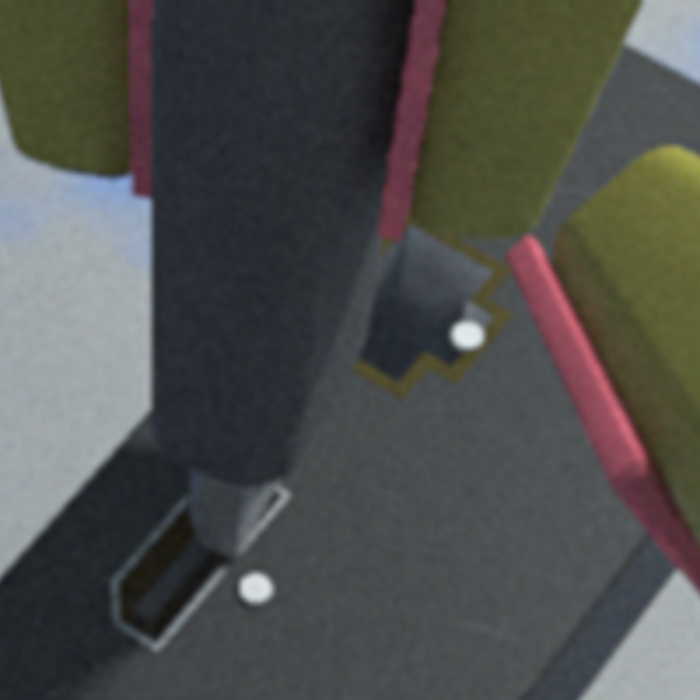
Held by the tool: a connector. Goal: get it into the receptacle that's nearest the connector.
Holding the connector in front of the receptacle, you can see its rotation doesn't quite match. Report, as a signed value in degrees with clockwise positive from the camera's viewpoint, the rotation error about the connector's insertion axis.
-10.0 degrees

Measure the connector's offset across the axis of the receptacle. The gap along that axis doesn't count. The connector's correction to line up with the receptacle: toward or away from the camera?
Toward

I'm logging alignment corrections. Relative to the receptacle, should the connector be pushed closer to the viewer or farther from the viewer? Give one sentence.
It should be pushed closer to the viewer.

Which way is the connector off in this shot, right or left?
It's off to the right.

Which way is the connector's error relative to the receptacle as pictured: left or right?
Right
